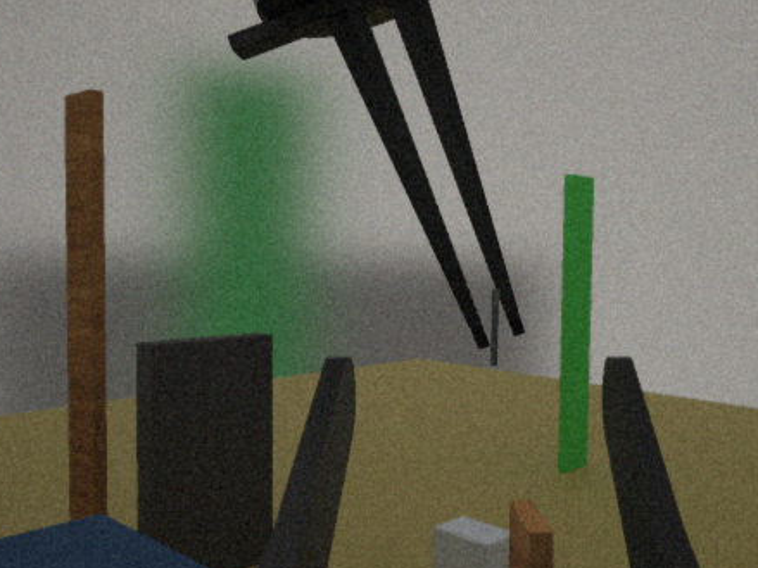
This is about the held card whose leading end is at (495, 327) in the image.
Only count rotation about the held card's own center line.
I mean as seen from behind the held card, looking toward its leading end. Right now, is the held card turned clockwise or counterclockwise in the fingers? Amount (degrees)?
counterclockwise, 23°
